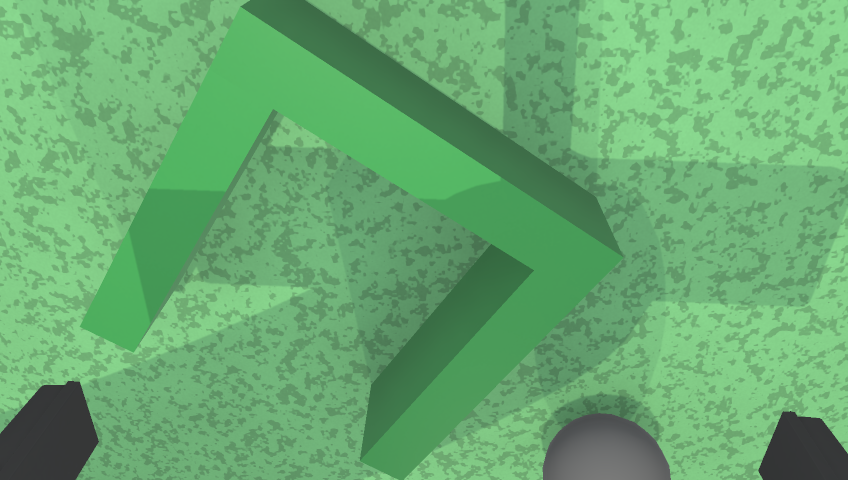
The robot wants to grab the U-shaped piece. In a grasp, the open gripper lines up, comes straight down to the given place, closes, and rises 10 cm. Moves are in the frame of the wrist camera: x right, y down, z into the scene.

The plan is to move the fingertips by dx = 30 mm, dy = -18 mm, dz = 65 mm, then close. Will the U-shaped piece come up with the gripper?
Yes.
